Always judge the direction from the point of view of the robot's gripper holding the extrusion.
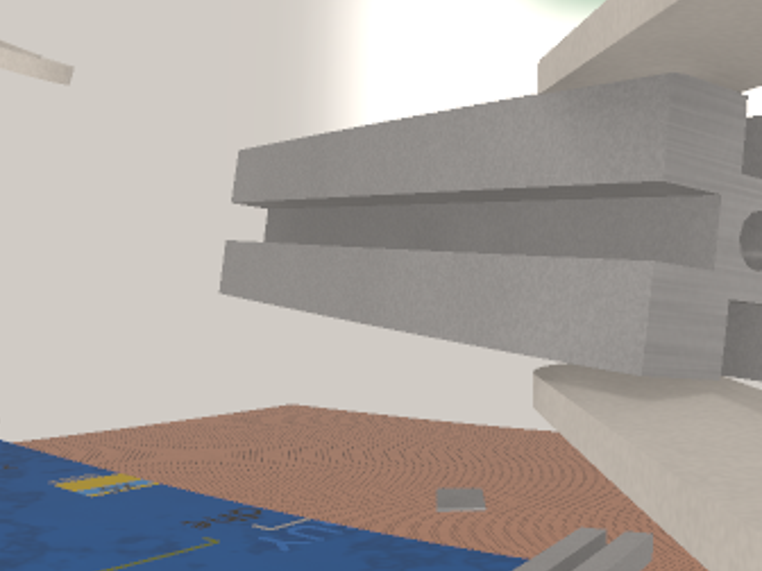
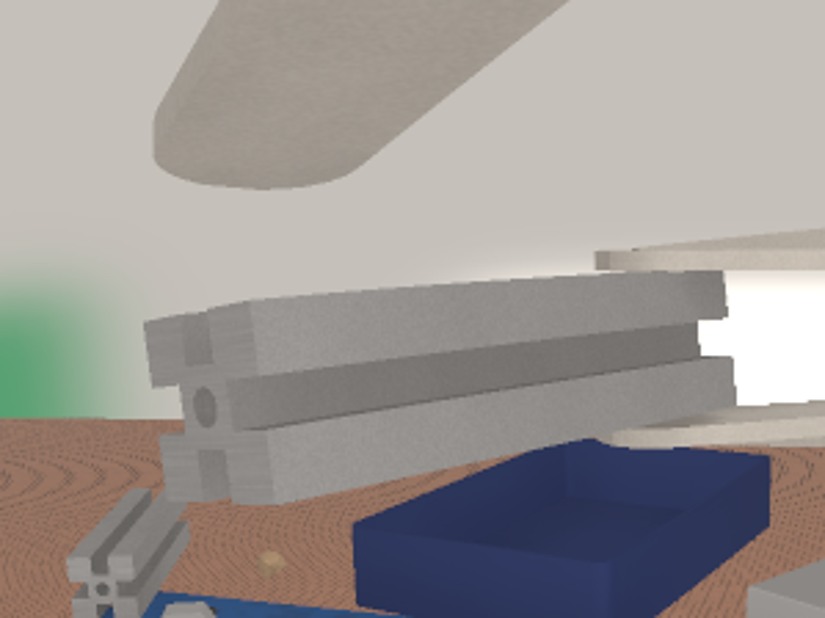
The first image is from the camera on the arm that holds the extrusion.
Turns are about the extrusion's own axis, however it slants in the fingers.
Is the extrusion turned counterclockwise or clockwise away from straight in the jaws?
Clockwise
